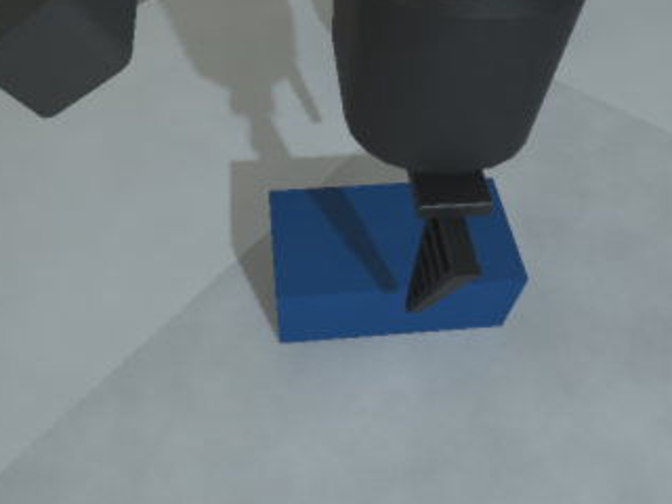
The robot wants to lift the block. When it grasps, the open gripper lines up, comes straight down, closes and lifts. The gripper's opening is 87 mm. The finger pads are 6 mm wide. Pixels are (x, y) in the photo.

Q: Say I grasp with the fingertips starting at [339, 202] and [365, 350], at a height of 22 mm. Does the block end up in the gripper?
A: Yes.
